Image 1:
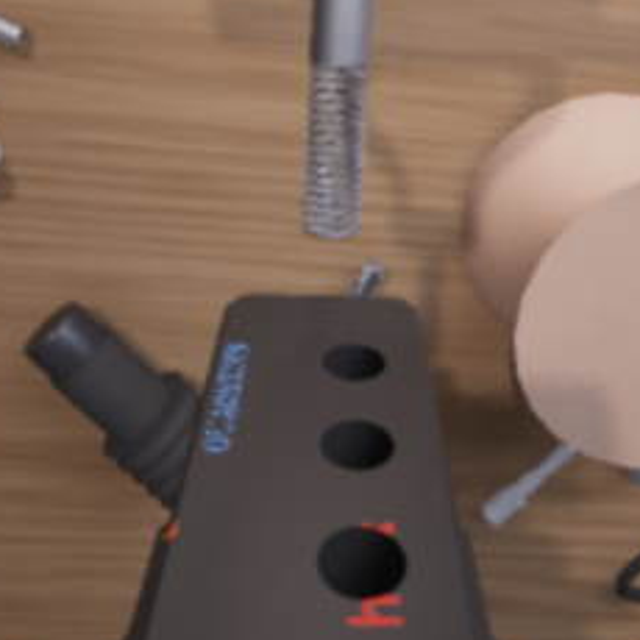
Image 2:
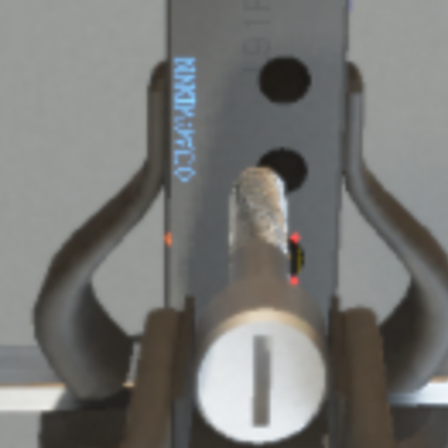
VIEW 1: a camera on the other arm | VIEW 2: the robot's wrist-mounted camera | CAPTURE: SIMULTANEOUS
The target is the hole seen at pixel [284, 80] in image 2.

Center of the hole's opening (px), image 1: x=354, y=362
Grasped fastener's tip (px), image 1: x=330, y=229
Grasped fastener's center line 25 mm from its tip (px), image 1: x=341, y=33
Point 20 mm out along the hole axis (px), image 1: x=360, y=233
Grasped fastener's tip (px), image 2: x=257, y=190
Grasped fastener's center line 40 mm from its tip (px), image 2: x=261, y=361
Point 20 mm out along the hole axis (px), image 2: x=286, y=140
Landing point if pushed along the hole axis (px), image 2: x=259, y=113
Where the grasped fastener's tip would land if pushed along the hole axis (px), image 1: x=324, y=388
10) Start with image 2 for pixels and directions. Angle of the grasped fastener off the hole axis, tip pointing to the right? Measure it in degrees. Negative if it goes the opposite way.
-1
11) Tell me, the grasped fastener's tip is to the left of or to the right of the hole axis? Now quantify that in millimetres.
Left, 4.3 mm
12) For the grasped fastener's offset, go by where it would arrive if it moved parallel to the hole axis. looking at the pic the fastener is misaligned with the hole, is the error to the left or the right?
to the left
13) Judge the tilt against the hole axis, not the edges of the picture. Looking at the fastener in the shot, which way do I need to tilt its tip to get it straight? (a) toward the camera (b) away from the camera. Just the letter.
a
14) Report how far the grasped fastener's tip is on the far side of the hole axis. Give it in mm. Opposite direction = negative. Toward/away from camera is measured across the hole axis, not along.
6.2
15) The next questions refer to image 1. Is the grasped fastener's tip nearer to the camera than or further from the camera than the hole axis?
Nearer
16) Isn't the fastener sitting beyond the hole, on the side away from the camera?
No
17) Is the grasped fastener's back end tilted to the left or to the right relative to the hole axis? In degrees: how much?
Right, 1°
